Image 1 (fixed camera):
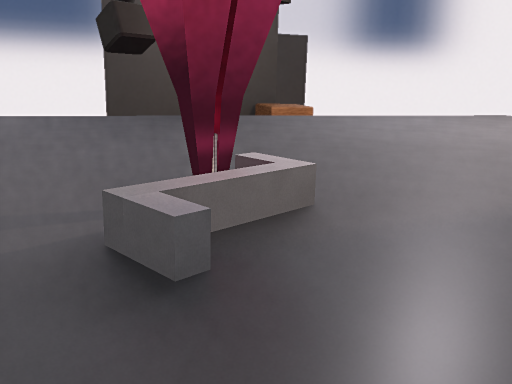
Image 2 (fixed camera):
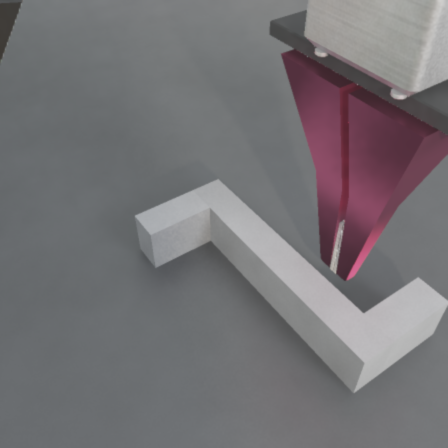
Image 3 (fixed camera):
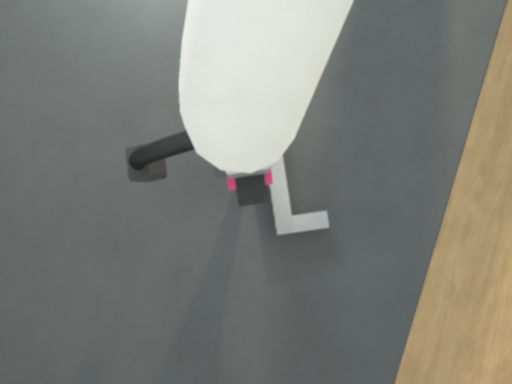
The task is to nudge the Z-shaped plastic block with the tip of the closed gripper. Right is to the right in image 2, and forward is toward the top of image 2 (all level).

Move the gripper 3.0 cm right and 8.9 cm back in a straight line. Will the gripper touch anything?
Yes.
